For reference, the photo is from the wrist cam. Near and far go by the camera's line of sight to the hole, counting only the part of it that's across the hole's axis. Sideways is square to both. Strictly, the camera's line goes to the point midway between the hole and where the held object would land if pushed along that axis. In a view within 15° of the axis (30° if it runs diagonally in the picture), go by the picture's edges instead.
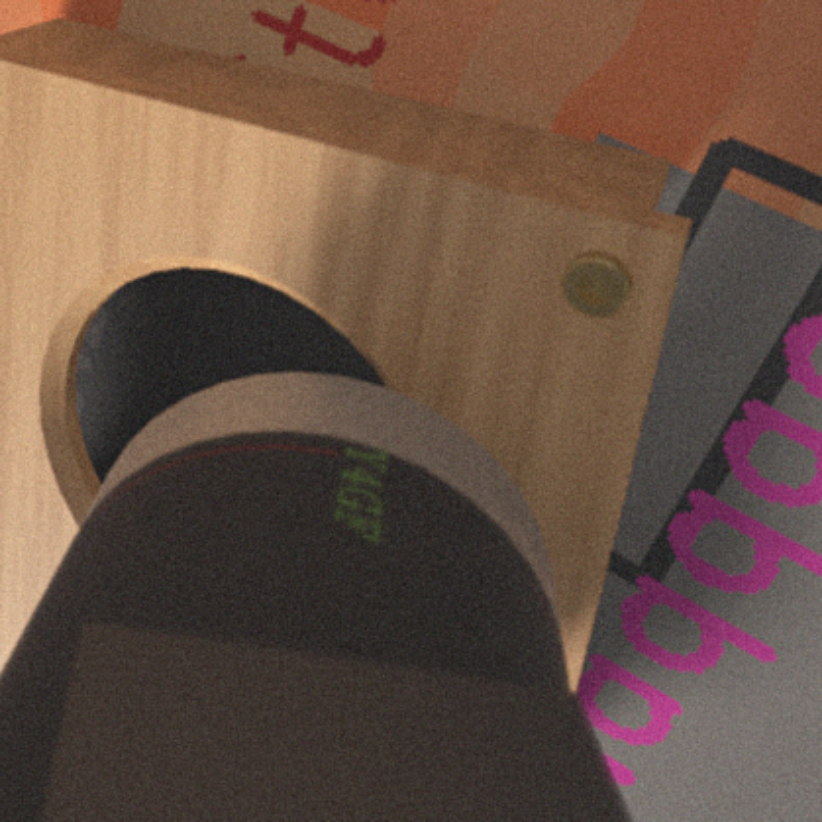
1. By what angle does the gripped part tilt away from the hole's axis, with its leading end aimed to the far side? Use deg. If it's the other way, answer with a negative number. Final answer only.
12

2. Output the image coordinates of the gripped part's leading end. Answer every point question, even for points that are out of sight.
(315,571)

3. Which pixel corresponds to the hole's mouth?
(221,469)

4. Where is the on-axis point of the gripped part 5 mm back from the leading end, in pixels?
(309,608)

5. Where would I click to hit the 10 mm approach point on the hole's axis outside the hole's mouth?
(169,527)

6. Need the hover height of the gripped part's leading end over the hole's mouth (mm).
7 mm

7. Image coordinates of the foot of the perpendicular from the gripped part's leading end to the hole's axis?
(184,510)

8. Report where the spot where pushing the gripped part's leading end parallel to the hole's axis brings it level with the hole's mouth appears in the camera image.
(346,523)
